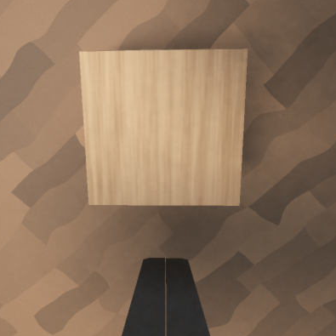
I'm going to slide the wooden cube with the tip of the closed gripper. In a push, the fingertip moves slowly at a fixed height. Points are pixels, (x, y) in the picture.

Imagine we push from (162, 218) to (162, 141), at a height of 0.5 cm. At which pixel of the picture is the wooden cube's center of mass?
(163, 116)

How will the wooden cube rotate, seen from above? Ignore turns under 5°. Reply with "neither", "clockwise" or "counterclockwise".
neither
